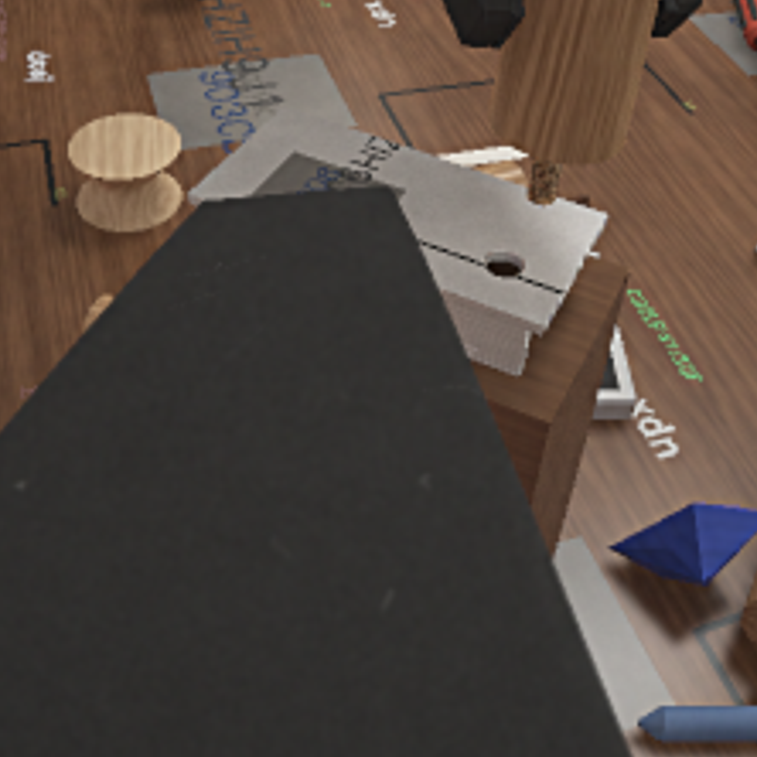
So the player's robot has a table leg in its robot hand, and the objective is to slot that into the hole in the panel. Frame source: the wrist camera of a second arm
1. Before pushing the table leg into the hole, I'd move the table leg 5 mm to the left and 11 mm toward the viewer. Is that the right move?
No. Tilt the table leg's rear end 3° to the left, pivoting on its tip. Then make that move, and guide it straight in.
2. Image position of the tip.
(540, 197)
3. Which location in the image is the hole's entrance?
(504, 263)
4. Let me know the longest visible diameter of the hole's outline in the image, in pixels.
39
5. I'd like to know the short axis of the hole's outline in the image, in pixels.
25
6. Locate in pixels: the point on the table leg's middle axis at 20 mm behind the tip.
(559, 111)
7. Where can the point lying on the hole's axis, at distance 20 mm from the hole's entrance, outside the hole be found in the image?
(517, 180)
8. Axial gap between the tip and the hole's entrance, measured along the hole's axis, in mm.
9 mm
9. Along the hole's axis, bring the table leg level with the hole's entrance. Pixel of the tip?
(533, 233)
